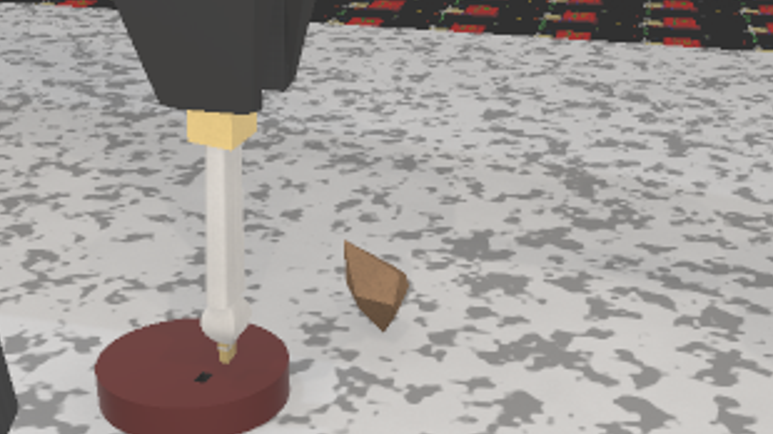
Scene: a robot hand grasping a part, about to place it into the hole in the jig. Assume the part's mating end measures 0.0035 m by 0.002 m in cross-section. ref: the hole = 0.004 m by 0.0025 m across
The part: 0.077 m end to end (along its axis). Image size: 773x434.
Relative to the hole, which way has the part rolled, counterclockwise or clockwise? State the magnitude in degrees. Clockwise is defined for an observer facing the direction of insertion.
Can't tell exactly from this view: probably between 21° clockwise and 47° counterclockwise. I'd look again from closer, or from another side.
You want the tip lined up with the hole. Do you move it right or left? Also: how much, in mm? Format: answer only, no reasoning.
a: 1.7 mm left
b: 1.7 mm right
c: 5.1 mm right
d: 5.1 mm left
d
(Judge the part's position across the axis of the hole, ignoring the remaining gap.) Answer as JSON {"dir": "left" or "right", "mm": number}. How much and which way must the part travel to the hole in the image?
{"dir": "left", "mm": 5.1}
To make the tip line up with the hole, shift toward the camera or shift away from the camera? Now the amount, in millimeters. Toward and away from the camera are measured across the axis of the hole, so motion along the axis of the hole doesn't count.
Away, 2.3 mm
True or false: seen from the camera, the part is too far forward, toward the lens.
True
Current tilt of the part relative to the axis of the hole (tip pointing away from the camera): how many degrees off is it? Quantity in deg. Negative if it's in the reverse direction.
6
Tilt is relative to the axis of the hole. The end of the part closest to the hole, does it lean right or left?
It leans left.
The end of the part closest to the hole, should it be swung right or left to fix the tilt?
It should be swung right.
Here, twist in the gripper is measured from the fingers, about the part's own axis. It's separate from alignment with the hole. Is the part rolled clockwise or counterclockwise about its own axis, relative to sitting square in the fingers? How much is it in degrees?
Hard to tell from this view: probably between 33° clockwise and 35° counterclockwise. I'd look again from closer, or from another side.
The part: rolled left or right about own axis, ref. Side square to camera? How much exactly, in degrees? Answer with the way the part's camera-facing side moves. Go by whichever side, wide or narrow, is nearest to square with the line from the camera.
Hard to tell from this view: somewhere between 87° left and 19° left. I'd look again from closer, or from another side.
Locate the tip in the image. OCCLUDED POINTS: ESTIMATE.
[227, 359]
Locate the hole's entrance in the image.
[203, 377]
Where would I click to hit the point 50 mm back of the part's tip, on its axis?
[223, 135]
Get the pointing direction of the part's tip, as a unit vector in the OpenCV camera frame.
[-0.07, 0.85, 0.52]
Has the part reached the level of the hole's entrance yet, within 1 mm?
No
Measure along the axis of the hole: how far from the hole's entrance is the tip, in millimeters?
5.2 mm
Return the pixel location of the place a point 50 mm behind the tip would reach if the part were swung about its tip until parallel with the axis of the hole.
[214, 126]
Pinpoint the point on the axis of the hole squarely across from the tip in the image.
[202, 355]
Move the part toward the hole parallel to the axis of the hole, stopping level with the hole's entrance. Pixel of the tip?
[228, 381]
